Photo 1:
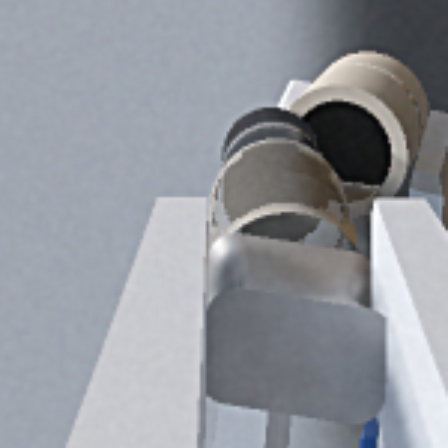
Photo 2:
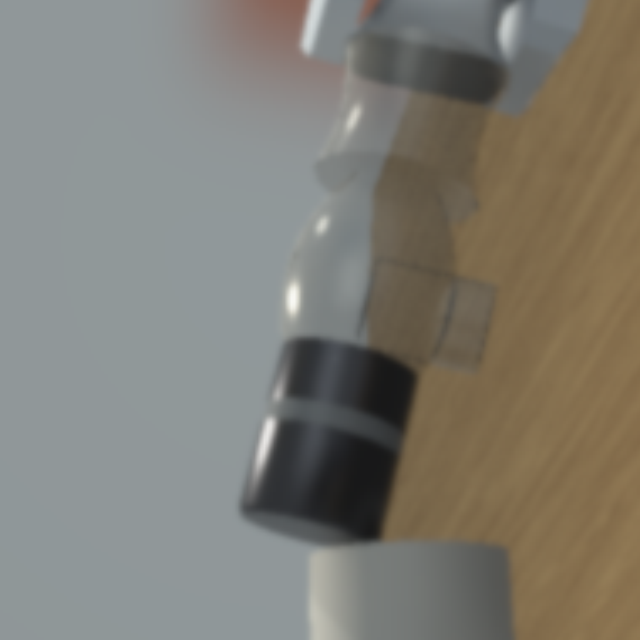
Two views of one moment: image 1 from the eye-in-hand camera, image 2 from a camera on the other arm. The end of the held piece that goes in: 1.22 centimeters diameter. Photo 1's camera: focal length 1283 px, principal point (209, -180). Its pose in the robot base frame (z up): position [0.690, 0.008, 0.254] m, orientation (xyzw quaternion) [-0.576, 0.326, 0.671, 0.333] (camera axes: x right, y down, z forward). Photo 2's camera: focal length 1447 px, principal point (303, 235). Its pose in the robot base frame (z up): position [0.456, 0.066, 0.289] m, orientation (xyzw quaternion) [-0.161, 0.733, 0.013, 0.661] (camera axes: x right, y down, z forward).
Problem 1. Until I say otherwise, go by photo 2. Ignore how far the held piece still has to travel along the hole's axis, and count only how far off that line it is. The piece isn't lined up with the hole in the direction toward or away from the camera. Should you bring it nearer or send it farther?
Farther
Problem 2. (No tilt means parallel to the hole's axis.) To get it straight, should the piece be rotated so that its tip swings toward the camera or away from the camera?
Away from the camera
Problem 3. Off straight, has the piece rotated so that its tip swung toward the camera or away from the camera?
Toward the camera
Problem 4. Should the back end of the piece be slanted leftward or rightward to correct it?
It should be slanted leftward.
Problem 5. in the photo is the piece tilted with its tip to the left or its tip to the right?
left
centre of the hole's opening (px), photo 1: (340, 151)
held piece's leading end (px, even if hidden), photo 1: (270, 154)
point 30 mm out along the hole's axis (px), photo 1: (286, 226)
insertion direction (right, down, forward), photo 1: [0.28, -0.01, 0.96]
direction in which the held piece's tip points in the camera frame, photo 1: [0.01, -0.03, 1.00]
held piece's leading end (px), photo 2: (307, 532)
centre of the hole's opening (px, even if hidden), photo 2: (408, 554)
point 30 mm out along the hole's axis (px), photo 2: (393, 216)
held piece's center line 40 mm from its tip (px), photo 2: (416, 107)
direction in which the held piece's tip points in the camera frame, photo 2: [-0.25, 0.91, -0.34]
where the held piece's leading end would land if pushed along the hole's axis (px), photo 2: (308, 553)
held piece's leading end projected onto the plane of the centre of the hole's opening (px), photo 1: (274, 150)
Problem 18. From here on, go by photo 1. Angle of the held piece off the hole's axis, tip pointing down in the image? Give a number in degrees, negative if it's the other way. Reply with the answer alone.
-1
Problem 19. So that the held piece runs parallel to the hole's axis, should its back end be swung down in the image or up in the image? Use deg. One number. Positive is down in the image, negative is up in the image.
-1
